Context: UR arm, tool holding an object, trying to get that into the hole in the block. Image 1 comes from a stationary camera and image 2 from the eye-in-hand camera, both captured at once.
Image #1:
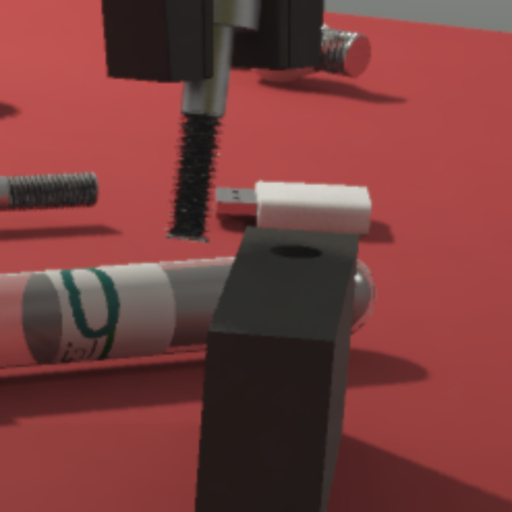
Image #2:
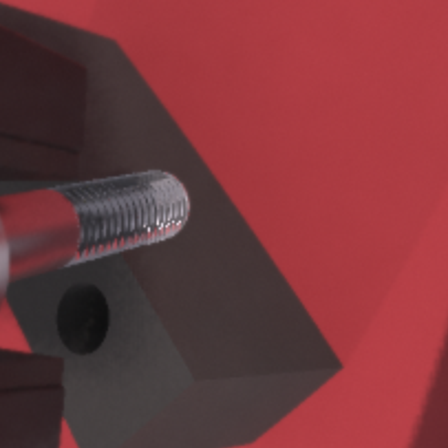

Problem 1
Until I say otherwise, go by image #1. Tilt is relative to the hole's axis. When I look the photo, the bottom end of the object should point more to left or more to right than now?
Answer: right

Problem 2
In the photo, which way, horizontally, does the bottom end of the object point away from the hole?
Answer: Left

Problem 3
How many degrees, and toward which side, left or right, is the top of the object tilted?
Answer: 2.7 degrees, right

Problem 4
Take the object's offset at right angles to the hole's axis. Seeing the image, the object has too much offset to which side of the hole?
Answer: The left

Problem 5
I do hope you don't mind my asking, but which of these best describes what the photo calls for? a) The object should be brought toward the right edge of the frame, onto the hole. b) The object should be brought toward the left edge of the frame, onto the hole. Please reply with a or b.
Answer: a

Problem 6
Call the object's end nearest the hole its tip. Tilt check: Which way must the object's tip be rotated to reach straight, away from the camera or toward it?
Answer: The tip must be rotated 14.7° away from the camera.
